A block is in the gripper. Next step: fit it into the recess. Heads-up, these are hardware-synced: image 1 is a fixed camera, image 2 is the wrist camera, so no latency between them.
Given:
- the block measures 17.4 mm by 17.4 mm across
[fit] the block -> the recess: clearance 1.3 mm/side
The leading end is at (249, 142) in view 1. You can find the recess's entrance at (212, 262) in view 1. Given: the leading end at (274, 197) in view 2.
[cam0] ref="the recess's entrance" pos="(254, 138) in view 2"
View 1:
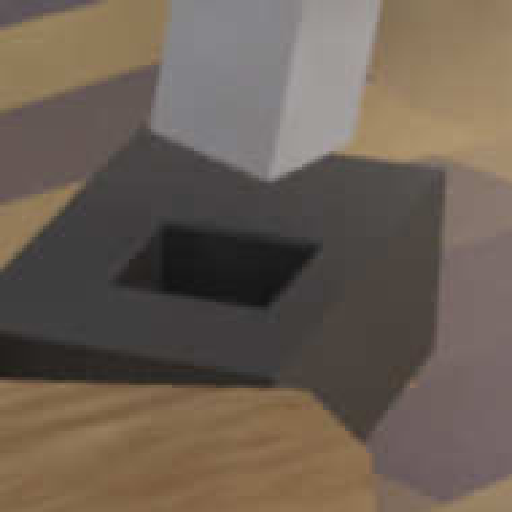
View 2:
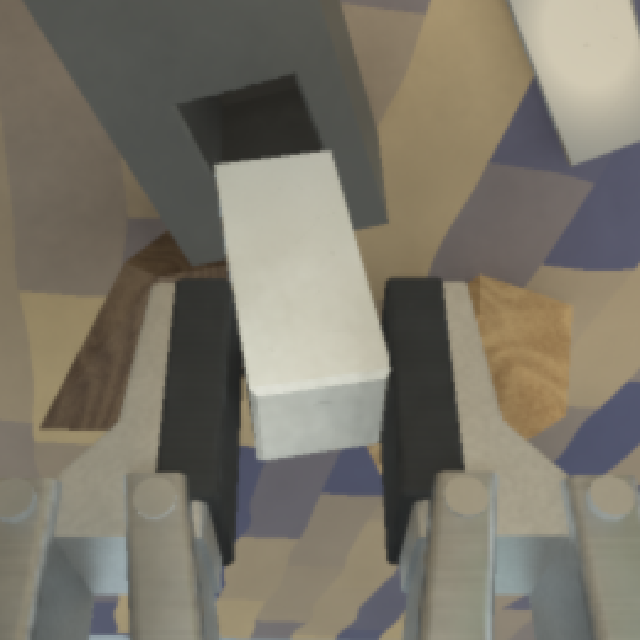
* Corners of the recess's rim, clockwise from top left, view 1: (163, 220), (318, 243), (264, 306), (105, 281)
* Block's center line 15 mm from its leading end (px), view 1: (271, 26)
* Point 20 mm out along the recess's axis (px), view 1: (218, 108)
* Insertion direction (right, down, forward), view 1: [0.05, 0.87, 0.49]
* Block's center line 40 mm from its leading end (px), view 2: (319, 410)
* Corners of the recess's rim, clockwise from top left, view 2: (175, 108), (293, 76), (326, 165), (220, 191)
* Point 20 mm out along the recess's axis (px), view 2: (254, 226)
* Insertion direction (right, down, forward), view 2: [-0.03, -0.83, 0.56]
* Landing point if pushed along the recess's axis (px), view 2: (273, 128)
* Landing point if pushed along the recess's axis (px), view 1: (244, 263)

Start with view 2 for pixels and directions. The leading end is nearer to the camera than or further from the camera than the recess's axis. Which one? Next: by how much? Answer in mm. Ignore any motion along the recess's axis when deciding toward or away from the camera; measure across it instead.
Nearer, 2 mm

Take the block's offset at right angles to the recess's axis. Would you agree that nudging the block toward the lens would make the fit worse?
Yes

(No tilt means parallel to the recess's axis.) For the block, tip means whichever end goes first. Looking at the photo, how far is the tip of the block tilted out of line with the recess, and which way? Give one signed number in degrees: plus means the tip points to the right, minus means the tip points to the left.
-8°

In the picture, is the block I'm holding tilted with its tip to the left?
Yes

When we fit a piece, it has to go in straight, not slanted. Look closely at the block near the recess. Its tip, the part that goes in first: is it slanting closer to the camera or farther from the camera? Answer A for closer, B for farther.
B

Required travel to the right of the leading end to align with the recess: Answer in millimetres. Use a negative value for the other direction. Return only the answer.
-3

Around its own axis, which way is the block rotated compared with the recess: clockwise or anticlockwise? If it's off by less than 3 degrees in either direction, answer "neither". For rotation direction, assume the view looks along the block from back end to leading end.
Clockwise

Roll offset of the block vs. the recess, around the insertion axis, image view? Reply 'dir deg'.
cw 16
